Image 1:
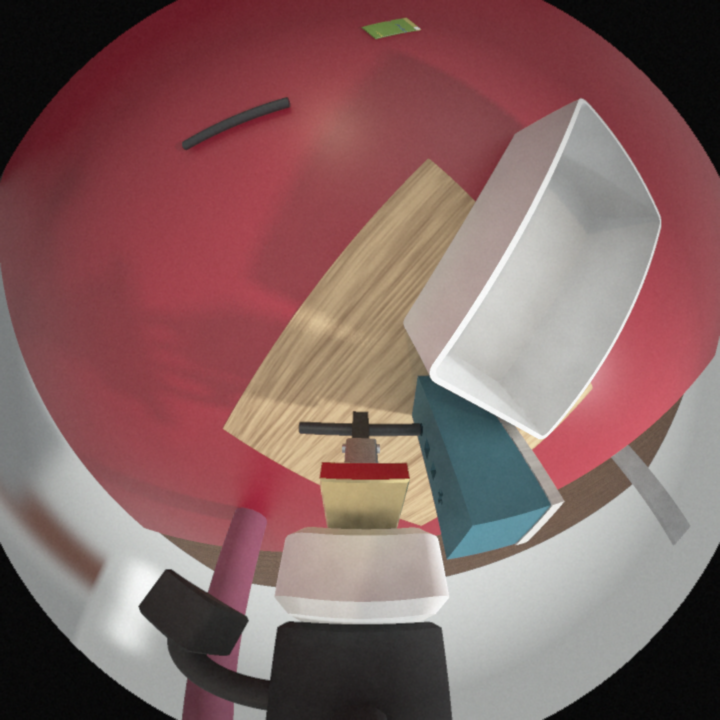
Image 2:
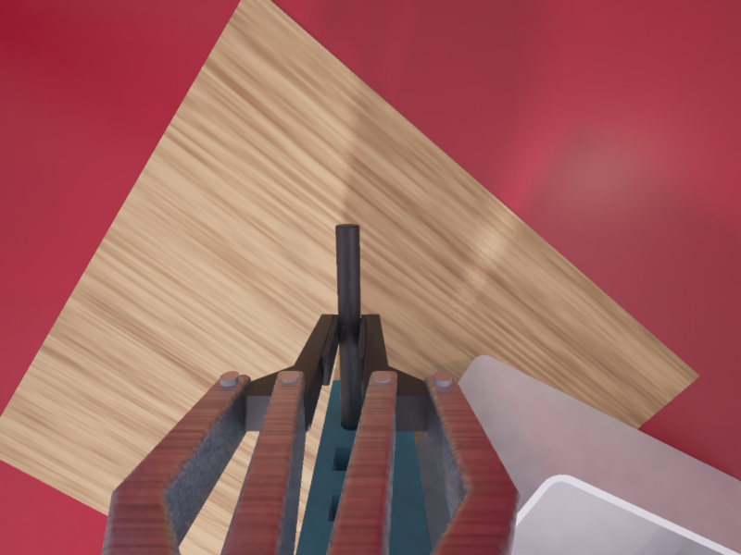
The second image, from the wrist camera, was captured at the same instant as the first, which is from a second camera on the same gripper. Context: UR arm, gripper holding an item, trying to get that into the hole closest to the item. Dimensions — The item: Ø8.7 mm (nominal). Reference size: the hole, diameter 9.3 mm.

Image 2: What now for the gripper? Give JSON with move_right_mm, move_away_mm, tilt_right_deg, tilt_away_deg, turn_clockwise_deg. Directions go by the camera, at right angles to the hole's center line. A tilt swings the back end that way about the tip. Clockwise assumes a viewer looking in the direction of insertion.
{"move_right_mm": 0.0, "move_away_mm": -0.3, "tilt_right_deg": 0, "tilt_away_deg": 0, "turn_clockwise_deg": 0}
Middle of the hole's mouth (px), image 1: [421, 429]
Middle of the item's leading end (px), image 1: [419, 429]
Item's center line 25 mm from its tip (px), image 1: [383, 429]
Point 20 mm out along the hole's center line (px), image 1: [392, 430]
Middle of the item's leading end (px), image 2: [351, 420]
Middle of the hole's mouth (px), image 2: [351, 422]
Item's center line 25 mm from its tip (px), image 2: [350, 367]
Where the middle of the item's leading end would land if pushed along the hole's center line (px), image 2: [351, 422]
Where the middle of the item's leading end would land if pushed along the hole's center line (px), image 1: [421, 429]
